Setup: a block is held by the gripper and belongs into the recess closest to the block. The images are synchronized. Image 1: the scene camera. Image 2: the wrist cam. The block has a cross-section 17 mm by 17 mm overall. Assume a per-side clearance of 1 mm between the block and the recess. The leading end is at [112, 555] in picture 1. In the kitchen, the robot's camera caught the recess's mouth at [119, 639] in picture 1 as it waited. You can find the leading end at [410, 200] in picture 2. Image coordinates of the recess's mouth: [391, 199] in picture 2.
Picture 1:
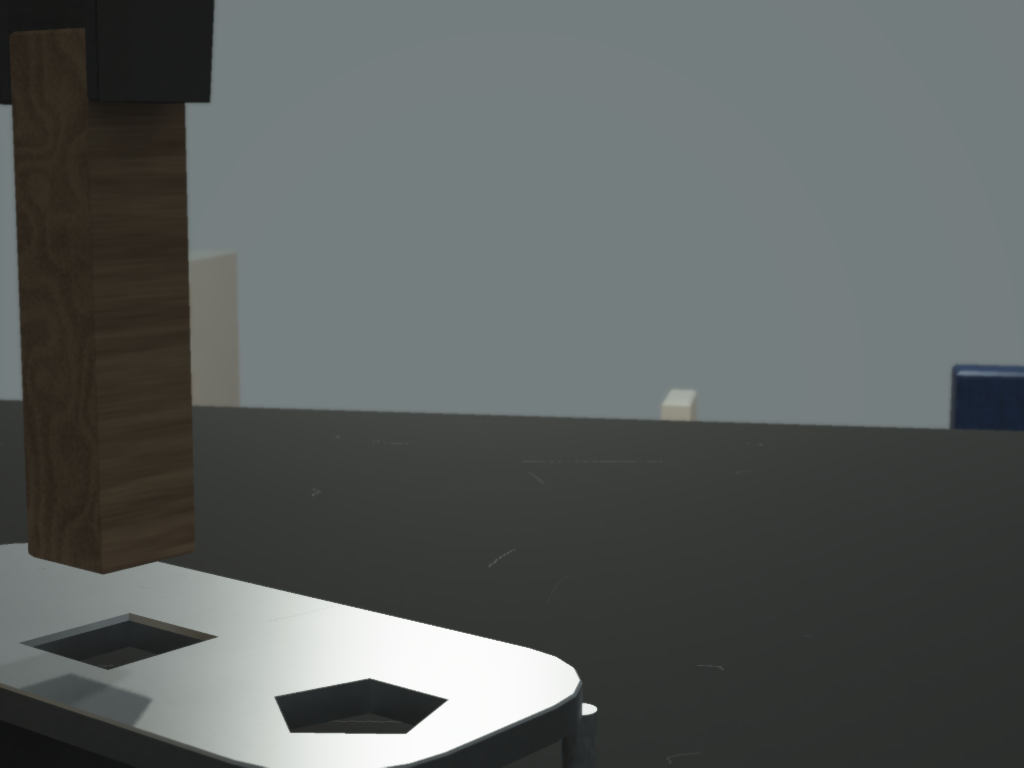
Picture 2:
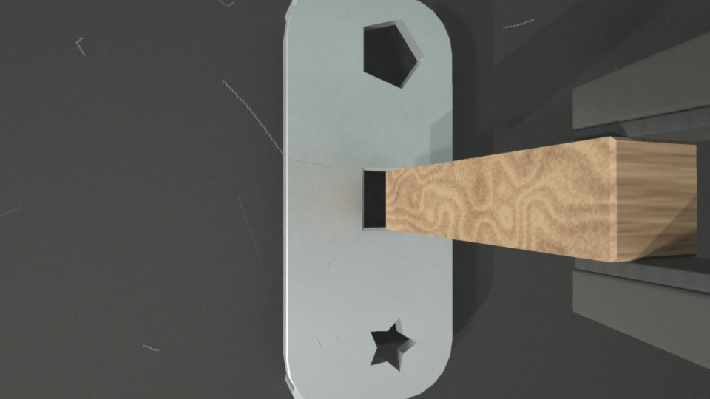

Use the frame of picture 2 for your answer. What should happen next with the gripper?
It's lined up and straight, so slide it straight in.
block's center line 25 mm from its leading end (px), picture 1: [107, 387]
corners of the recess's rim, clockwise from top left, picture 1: [26, 642], [128, 615], [211, 637], [108, 667]
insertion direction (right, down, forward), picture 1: [0.00, 0.99, 0.14]
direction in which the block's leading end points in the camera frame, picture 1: [0.00, 0.99, 0.14]
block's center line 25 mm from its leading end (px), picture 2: [457, 200]
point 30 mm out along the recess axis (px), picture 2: [438, 198]
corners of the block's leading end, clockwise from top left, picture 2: [386, 173], [433, 174], [434, 226], [386, 227]
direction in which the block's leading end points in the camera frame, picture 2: [-0.34, 0.00, 0.94]
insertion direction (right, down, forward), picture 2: [-0.34, 0.00, 0.94]
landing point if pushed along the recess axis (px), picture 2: [393, 200]
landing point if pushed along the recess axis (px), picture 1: [115, 640]
